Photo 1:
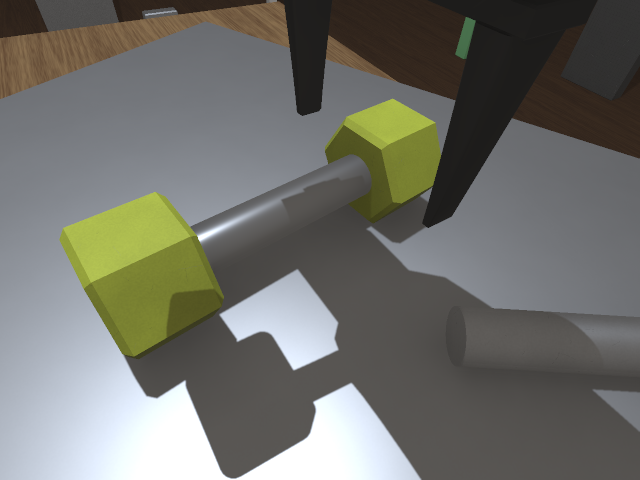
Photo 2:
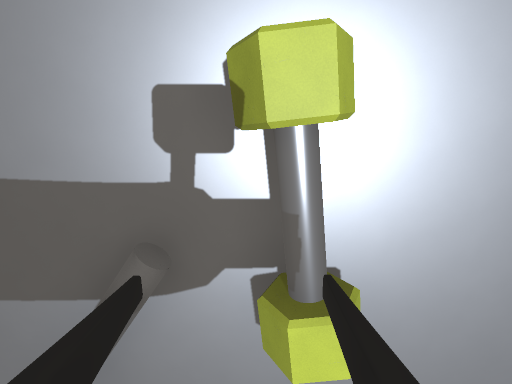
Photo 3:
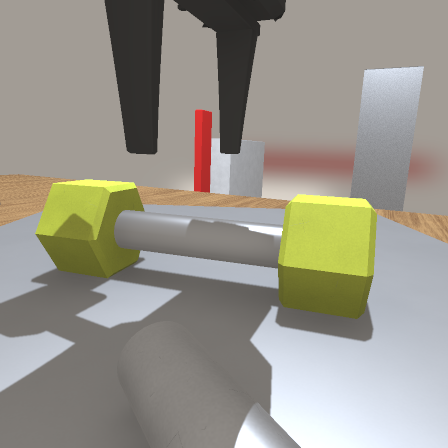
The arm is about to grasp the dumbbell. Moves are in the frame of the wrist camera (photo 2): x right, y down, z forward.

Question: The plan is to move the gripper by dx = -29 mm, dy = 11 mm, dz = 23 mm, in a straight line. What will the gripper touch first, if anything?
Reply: Nothing

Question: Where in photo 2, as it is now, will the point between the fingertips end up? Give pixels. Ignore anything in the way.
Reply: [178, 291]

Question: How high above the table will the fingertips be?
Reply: 56 mm

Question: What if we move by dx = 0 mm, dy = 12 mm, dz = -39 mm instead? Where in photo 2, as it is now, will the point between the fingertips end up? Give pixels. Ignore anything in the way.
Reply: [221, 373]

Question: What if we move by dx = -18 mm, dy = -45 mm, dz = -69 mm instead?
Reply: [98, 159]

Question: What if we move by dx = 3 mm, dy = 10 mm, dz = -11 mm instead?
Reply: [237, 321]

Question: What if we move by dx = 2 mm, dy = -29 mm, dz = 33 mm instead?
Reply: [240, 211]

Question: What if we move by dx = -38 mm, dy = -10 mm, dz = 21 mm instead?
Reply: [158, 250]

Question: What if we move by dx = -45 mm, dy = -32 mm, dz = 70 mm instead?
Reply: [174, 202]

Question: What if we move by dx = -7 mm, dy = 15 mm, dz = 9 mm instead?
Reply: [219, 313]
